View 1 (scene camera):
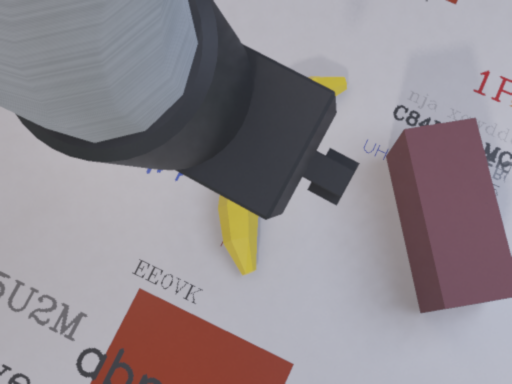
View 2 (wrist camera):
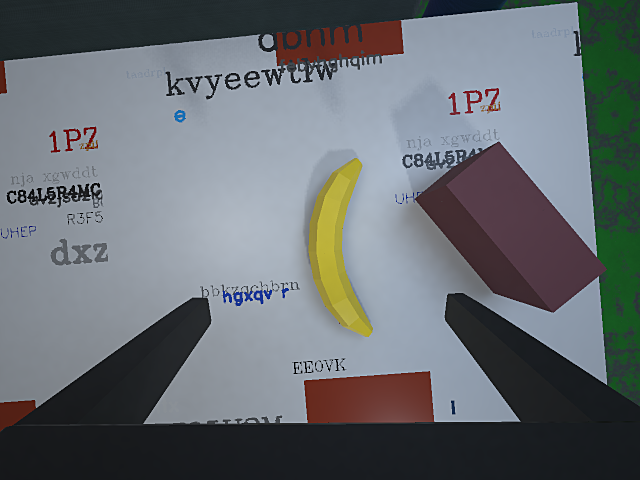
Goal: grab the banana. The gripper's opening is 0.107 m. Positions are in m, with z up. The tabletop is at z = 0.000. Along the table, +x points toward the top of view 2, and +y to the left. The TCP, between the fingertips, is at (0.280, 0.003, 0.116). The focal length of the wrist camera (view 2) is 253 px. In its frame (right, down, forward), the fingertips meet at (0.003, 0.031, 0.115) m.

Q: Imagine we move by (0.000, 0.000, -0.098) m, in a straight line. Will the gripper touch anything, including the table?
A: No
